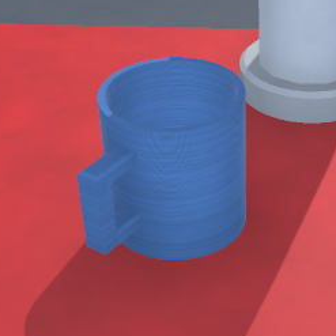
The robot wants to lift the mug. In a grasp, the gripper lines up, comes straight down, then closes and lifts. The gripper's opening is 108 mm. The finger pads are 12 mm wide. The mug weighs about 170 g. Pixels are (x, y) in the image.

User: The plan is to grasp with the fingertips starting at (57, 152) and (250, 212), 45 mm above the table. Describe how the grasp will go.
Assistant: It's held firmly, and lifts cleanly.
